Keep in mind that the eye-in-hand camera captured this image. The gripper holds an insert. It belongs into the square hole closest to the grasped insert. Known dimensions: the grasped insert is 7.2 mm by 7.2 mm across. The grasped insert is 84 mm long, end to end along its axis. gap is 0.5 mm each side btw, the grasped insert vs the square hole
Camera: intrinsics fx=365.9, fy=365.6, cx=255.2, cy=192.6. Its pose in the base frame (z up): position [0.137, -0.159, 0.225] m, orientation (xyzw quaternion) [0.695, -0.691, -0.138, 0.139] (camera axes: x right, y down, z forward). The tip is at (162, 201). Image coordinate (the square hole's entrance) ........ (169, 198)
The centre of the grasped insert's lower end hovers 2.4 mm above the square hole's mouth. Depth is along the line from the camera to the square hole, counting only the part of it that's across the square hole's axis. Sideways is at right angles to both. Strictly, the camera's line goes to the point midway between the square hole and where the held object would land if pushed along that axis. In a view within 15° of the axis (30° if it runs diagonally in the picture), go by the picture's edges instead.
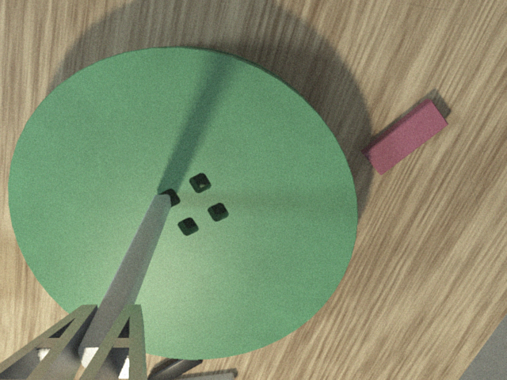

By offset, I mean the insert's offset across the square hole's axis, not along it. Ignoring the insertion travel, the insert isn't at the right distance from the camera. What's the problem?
It's too far from the camera.

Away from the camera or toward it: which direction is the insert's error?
Away from the camera.

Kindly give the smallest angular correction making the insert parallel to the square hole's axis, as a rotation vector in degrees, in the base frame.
[-2, 3, 0]

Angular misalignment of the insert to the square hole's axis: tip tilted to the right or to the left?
left

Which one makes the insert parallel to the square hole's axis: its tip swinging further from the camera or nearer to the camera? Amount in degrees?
1° further

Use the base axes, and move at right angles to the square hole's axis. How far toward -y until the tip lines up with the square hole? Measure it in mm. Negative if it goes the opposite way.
2.6

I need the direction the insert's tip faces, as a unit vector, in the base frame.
[0.05, 0.04, -1.00]

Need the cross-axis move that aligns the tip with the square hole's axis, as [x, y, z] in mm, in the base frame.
[0.5, -2.6, 0.0]

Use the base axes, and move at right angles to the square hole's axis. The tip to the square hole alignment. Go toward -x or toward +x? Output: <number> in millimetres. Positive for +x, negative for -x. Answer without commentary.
0.5

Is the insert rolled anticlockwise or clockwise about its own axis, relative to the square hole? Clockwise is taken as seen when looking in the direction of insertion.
clockwise

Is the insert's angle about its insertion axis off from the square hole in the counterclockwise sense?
No.

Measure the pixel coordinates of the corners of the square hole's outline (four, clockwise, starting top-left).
(156, 194), (172, 187), (182, 202), (166, 209)

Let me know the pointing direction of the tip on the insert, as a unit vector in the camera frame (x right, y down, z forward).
[-0.04, -0.43, 0.90]

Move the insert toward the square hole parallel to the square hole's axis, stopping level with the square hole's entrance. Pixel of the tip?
(163, 199)

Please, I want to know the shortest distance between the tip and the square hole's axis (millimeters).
2.7
